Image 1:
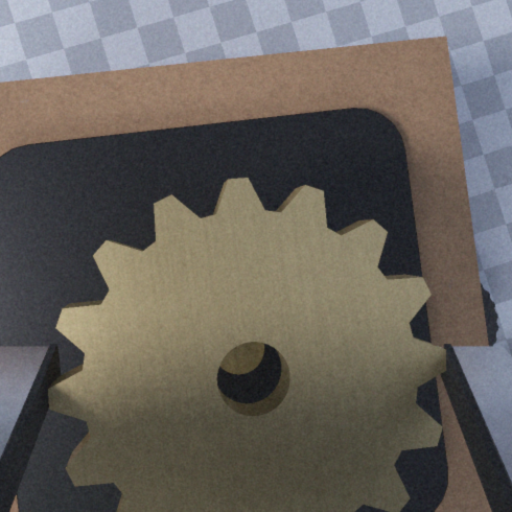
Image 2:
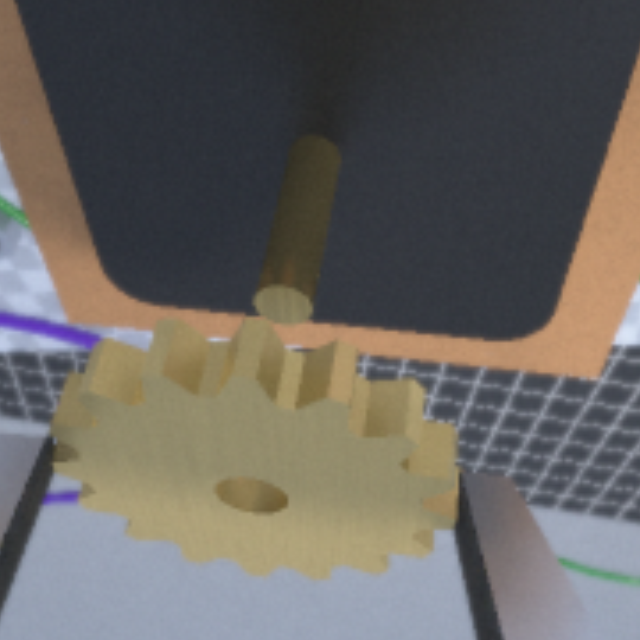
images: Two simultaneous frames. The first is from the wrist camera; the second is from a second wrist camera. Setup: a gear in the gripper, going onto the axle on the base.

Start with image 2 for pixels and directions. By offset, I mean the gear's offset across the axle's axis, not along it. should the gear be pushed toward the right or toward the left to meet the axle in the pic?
toward the left

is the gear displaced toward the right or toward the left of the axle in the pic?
toward the right

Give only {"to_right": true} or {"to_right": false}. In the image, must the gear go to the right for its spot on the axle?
{"to_right": false}
